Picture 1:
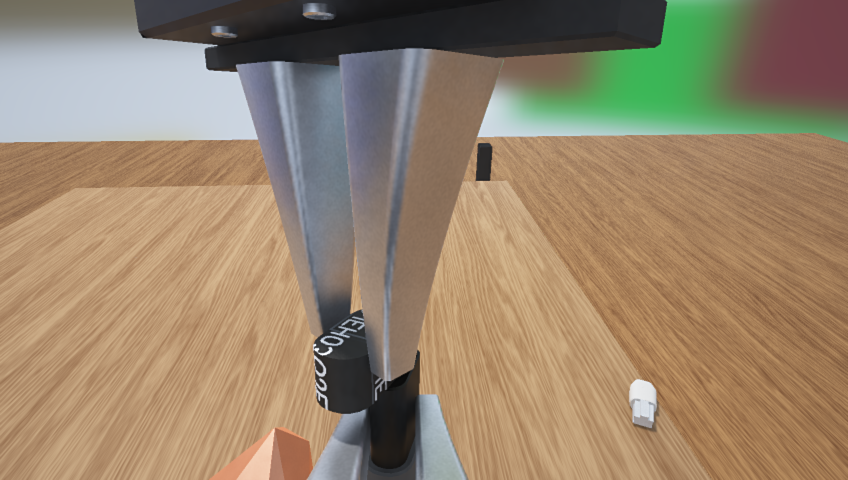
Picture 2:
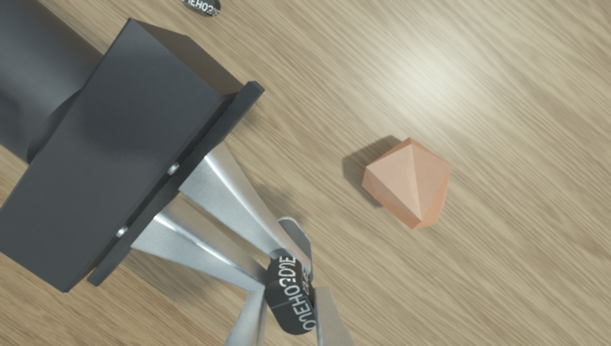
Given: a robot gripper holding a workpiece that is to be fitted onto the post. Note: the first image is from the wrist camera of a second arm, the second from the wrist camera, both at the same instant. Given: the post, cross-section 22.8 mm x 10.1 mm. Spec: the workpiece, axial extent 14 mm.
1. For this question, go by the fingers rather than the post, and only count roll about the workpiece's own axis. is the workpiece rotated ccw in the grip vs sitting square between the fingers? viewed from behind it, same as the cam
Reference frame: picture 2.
yes
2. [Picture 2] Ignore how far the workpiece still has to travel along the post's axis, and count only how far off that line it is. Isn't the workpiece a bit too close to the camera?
Yes
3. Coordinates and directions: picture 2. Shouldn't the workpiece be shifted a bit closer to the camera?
No
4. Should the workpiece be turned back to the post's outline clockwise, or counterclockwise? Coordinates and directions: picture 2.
counterclockwise
